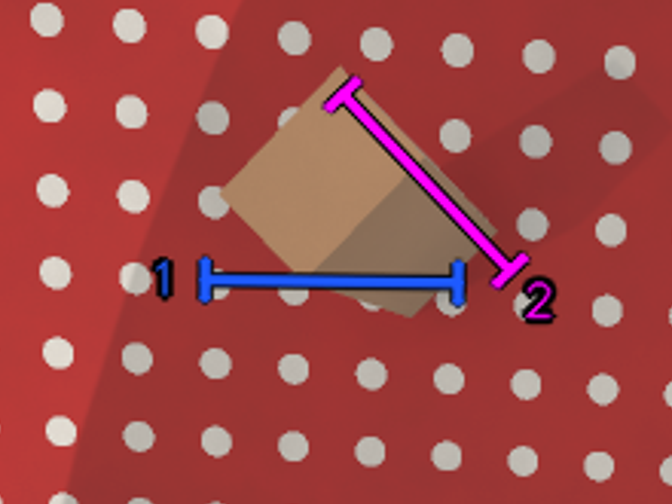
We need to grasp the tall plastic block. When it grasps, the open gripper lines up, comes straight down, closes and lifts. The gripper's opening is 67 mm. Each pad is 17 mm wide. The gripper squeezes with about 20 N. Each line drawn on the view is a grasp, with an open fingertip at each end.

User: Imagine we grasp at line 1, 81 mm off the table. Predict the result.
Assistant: It slips out as the fingers close.
